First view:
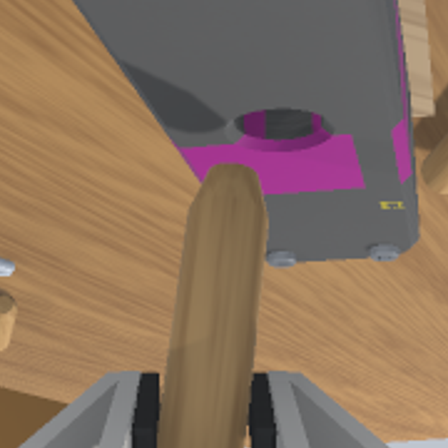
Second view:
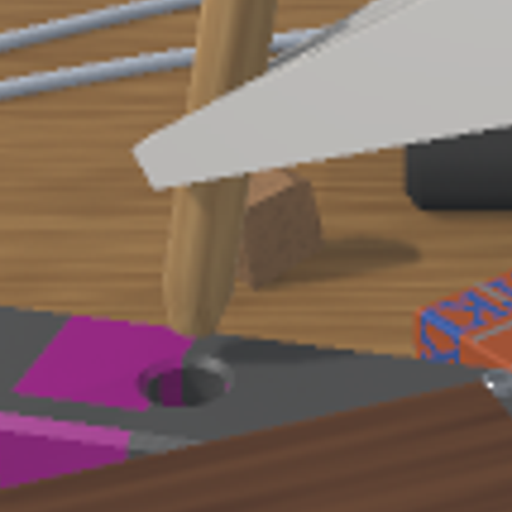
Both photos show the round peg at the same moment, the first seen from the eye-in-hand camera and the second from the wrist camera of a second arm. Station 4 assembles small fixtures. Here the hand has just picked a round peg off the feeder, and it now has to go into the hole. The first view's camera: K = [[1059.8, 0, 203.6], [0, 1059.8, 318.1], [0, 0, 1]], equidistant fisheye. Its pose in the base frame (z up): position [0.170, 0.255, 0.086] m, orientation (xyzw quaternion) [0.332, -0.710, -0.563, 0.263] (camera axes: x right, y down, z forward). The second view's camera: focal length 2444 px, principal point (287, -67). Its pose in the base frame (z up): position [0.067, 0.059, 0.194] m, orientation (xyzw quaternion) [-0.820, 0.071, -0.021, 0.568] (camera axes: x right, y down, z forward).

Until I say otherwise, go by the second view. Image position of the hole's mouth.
(185, 380)

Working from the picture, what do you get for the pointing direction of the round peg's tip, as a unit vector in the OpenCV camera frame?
[-0.14, 0.93, 0.33]

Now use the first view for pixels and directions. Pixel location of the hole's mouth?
(279, 131)

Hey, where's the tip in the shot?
(233, 175)

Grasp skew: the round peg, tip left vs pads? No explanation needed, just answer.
No

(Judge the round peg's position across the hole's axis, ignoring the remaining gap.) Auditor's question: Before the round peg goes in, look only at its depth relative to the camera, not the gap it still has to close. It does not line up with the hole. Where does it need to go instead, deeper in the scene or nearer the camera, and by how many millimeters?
Nearer the camera, 1.8 mm

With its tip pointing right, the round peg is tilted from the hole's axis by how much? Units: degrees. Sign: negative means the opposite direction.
6

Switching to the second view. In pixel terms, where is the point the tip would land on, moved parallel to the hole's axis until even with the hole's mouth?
(194, 357)

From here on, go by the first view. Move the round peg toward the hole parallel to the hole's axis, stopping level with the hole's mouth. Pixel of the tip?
(232, 138)

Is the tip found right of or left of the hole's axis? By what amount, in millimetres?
Left, 5.1 mm

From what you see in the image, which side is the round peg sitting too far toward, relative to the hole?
The left

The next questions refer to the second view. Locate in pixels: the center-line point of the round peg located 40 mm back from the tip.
(236, 24)

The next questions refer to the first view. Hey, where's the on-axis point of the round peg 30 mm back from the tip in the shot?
(200, 442)

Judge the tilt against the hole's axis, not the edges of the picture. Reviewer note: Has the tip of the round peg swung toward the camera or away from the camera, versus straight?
The tip has swung 9° away from the camera.

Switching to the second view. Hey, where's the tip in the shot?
(192, 326)

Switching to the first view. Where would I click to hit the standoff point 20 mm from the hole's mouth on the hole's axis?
(283, 310)

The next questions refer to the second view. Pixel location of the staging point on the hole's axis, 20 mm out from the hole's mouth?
(174, 233)
